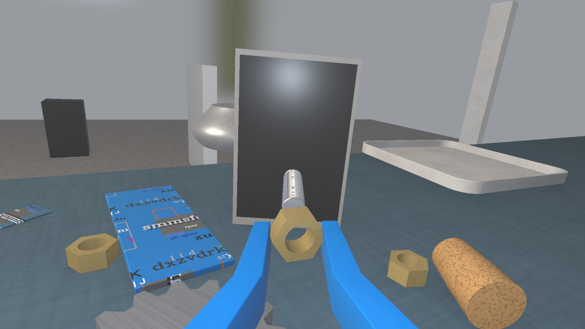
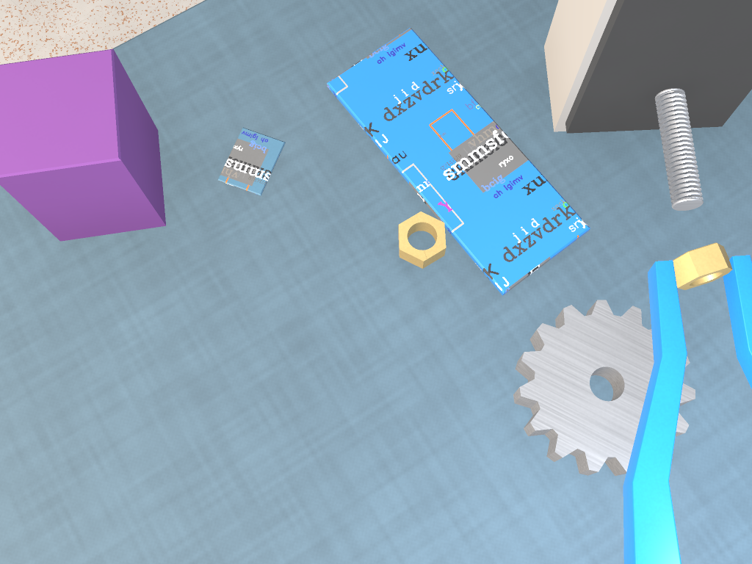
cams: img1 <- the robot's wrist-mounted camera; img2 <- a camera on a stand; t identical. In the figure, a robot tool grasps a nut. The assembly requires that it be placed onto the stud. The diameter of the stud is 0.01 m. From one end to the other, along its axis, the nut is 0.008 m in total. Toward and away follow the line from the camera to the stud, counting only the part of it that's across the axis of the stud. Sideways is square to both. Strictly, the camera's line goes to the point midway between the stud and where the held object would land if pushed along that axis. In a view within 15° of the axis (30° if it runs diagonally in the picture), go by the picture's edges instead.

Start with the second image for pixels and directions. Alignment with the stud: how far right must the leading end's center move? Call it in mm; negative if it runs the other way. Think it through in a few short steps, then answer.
Leading end at (695, 254), stud at (687, 205)
Gap along the axis ≈ 16.6 mm
Pushed straight on, it lands at (687, 205)
Its miss has a component of 0.5 px left
Scale that way ≈ 3.34 px/mm
Offset = 0.5 / 3.34 = 0.1 mm
So: 0.1
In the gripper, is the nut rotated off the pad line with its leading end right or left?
left
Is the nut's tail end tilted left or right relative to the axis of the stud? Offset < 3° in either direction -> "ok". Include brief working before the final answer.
Leading end at (695, 254)
10 mm back along its center line: (707, 283)
If it were straight, that would be at (700, 284)
The difference has a component of 7.8 px right
At about 3.44 px/mm, that's 7.8 / 3.44 = 2.3 mm
Its tail end leans asin(2.3 / 10) = 13° that way, so its leading end points left
So: right
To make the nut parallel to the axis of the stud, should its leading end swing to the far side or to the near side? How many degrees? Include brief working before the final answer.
Leading end at (695, 254)
10 mm back along its center line: (707, 283)
If it were straight, that would be at (700, 284)
The difference has a component of 0.8 px to the far side
At about 0.84 px/mm, that's 0.8 / 0.84 = 1.0 mm
Its tail end leans asin(1.0 / 10) = 6° that way, so its leading end points to the near side
So: far side, 6°
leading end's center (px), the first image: (293, 227)
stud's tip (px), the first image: (293, 208)
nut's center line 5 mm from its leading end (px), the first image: (297, 234)
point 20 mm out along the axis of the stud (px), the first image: (294, 232)
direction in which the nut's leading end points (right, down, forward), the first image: [-0.27, -0.32, 0.91]
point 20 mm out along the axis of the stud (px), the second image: (697, 264)
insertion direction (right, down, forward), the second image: [-0.04, -0.95, 0.30]
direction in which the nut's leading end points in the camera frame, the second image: [-0.29, -0.92, 0.28]
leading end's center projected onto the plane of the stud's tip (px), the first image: (293, 208)
